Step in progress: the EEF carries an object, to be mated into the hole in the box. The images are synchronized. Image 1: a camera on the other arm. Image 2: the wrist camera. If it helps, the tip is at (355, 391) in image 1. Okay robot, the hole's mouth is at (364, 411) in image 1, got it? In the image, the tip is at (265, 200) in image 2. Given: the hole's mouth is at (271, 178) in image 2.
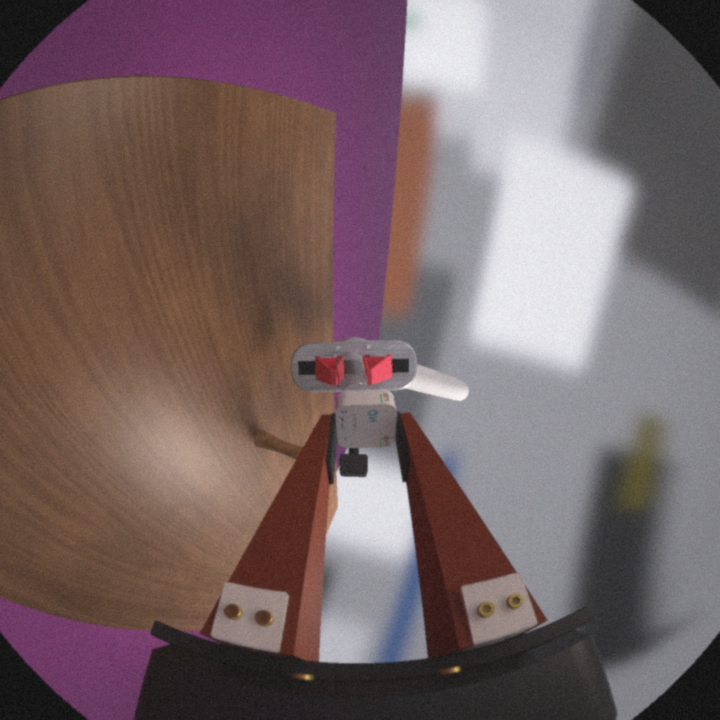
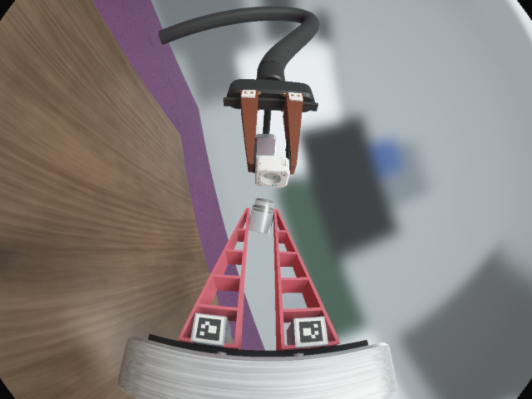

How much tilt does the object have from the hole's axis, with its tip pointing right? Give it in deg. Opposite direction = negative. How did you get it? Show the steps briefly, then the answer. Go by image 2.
Tip at (265, 200)
20 mm back along its center line: (260, 222)
If it were straight, that would be at (264, 221)
The difference has a component of 4.0 px left
At about 1.18 px/mm, that's 4.0 / 1.18 = 3.4 mm
Its tail end leans asin(3.4 / 20) = 10° that way, so its tip points right
So: 10

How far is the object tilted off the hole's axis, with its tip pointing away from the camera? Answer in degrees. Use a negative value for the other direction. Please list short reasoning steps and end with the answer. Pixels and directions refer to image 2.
Tip at (265, 200)
20 mm back along its center line: (260, 222)
If it were straight, that would be at (264, 221)
The difference has a component of 3.0 px away from the camera
At about 0.47 px/mm, that's 3.0 / 0.47 = 6.4 mm
Its tail end leans asin(6.4 / 20) = 19° that way, so its tip points towards the camera
So: -19

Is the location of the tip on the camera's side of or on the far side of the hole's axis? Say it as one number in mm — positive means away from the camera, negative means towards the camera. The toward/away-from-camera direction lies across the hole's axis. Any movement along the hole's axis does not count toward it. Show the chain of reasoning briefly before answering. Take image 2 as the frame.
Image 2: tip at (265, 200), hole at (271, 178)
Image 1: tip at (355, 391), hole at (364, 411)
Let g be the gap along the axis, d the offset away from image 2's camera, and s the offset to the right in image 2
s ≈ -5.2 mm
In image 2 it looks 19.0 mm out along the axis: 0.81 g + 0.59 d + 0.01 s = 19.0
In image 1 it looks 13.6 mm out along the axis: 0.57 g + 0.82 d - 0.07 s = 13.6
Solving: g = 23.8 mm, d = -0.4 mm
So: -0.4

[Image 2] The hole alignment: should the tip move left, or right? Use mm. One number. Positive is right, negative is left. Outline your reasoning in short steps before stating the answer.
Tip at (265, 200), hole at (271, 178)
Gap along the axis ≈ 23.8 mm
Pushed straight in, it lands at (265, 178)
Its miss has a component of 5.5 px left
Scale that way ≈ 1.06 px/mm
Offset = 5.5 / 1.06 = 5.2 mm
So: 5.2

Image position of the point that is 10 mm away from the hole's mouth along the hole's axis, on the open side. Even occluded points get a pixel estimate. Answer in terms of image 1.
(363, 402)

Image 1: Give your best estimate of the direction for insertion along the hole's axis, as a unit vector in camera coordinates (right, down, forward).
[0.02, 0.41, -0.91]

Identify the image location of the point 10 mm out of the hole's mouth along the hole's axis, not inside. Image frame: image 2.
(271, 187)

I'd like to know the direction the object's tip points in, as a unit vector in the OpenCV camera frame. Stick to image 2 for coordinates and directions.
[0.19, -0.96, 0.19]

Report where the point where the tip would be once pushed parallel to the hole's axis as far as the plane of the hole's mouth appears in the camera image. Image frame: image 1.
(355, 412)

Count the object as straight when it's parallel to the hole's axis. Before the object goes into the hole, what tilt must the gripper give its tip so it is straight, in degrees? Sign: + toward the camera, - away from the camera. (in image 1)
+19°

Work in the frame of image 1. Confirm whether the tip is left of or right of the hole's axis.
Left

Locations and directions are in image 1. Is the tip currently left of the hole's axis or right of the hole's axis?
Left
